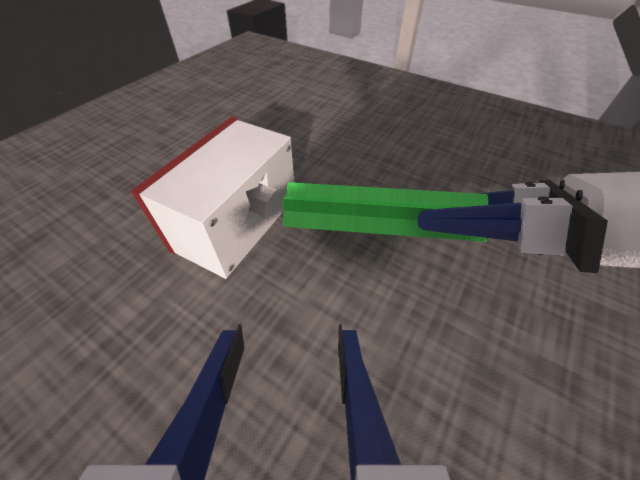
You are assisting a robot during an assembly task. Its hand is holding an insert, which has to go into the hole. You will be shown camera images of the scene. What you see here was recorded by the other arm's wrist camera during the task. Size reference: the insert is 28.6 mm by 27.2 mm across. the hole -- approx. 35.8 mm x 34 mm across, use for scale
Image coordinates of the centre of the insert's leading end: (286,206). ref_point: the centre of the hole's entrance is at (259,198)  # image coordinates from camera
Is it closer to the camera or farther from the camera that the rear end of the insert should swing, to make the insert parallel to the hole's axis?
closer
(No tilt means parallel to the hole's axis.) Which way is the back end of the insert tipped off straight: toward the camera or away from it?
The back end is tipped away from the camera.
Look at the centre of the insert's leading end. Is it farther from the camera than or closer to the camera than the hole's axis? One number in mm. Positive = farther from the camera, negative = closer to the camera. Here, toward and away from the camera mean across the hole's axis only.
1
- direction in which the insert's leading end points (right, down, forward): [-0.99, -0.08, 0.12]
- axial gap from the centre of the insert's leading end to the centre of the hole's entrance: 19 mm
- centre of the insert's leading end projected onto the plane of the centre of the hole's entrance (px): (262,196)
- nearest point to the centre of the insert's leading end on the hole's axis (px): (284,208)
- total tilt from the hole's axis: 21°
